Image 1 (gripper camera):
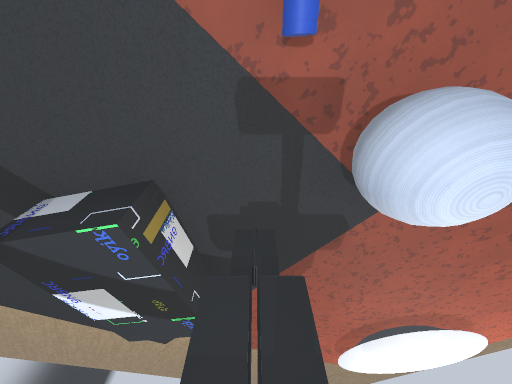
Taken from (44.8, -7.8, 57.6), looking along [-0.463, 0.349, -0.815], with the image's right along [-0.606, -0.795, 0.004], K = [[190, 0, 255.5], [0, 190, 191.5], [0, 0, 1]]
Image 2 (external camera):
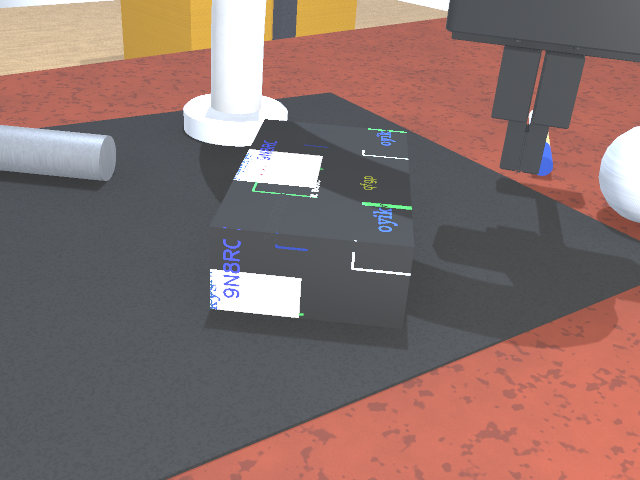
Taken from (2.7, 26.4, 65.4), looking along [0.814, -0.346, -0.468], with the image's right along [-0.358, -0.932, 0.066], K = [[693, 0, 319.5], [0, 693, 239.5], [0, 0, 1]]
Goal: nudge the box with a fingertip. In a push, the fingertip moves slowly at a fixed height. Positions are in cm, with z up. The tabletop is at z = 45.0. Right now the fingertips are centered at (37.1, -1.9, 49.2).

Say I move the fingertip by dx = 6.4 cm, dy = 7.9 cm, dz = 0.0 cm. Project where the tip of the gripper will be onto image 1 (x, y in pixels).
(97, 235)

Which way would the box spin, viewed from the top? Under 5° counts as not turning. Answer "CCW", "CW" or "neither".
CCW

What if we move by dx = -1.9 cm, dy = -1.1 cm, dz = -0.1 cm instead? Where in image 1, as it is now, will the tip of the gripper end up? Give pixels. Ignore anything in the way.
(284, 244)

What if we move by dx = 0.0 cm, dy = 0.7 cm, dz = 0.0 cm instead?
(245, 242)

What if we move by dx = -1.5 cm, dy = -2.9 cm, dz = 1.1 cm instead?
(308, 245)

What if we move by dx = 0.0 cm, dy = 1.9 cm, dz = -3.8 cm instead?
(236, 212)

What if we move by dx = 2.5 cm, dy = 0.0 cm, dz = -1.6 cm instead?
(232, 198)
